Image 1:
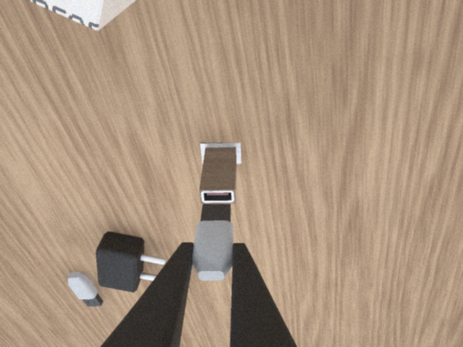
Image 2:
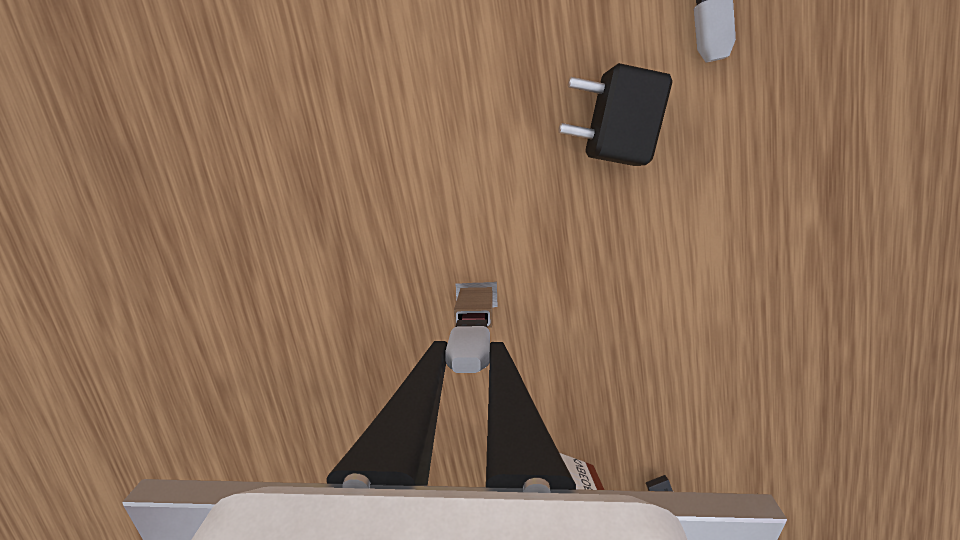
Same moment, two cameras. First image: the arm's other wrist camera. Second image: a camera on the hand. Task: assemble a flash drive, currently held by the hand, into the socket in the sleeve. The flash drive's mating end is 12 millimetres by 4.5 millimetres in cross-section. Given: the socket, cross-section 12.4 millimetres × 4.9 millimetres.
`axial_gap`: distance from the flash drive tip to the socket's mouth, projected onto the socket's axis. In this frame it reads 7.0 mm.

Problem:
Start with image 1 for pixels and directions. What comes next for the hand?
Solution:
It's lined up and straight, so guide it straight in.

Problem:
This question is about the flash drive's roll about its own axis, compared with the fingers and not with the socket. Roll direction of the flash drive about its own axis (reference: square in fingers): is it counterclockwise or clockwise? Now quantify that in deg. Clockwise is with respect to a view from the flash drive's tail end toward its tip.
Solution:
counterclockwise, 2°
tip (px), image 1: (216, 207)
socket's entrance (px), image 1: (217, 196)
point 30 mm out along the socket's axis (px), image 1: (213, 249)
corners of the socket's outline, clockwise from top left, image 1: (203, 192), (231, 192), (231, 200), (204, 201)
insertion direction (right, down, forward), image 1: [0.03, -0.61, 0.79]
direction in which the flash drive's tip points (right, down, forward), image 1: [0.03, -0.61, 0.79]
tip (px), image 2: (472, 324)
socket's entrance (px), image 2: (473, 318)
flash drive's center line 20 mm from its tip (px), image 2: (469, 345)
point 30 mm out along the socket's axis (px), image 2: (468, 348)
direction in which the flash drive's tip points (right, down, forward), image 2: [0.02, -0.22, 0.98]
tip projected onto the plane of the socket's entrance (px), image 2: (473, 318)
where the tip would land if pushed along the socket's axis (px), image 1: (217, 196)
